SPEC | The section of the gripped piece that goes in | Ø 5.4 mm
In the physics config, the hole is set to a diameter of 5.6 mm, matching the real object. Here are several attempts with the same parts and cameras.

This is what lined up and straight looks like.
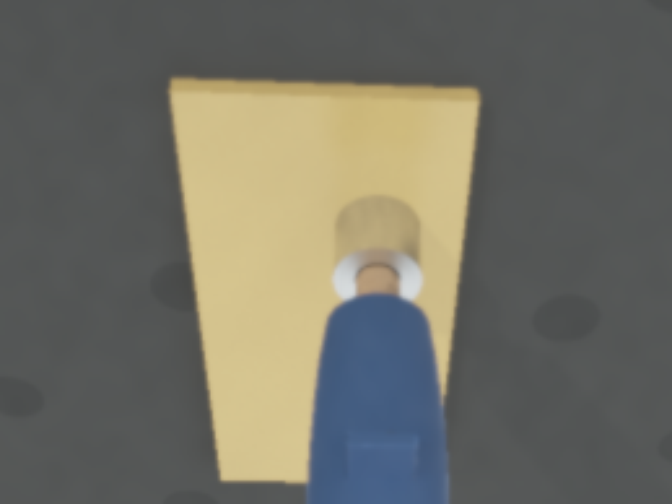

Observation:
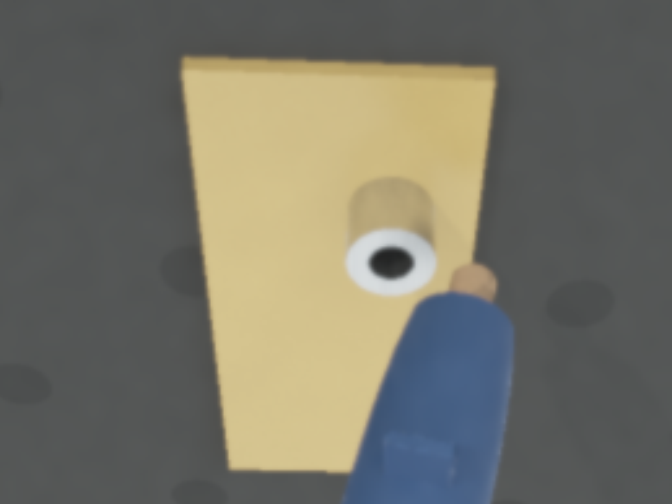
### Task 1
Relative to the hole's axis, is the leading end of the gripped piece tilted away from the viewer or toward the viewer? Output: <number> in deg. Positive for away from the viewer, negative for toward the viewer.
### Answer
-1

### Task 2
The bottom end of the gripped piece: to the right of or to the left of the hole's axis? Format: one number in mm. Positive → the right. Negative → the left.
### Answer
9.7

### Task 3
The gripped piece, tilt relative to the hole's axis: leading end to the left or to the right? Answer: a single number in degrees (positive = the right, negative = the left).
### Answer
13

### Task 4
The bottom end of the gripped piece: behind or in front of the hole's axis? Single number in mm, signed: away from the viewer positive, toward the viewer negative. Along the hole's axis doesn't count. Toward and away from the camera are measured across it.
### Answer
1.3

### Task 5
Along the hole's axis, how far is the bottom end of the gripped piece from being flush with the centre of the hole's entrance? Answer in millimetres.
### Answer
1.8 mm

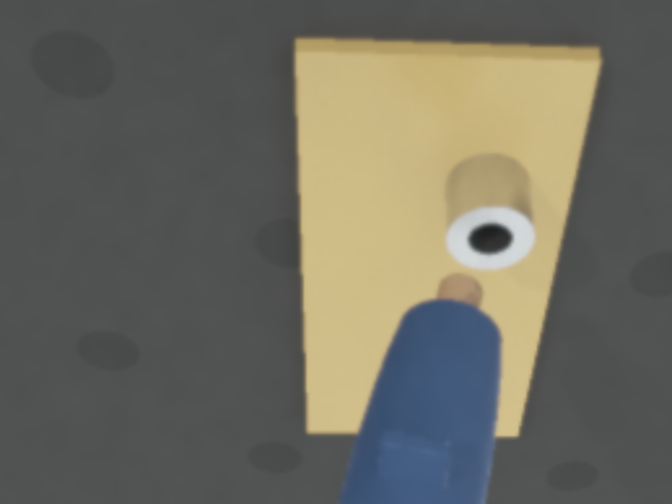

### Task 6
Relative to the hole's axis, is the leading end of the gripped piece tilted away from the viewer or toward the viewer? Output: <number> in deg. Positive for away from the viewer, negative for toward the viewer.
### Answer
4

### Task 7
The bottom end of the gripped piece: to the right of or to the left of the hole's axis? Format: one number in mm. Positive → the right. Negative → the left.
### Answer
-3.7

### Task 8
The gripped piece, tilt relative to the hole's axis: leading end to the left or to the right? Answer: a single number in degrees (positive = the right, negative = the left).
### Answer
11

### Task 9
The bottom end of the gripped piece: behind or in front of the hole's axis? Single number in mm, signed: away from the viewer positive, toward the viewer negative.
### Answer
0.8

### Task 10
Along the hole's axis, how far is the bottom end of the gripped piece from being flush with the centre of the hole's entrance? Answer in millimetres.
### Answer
6.7 mm
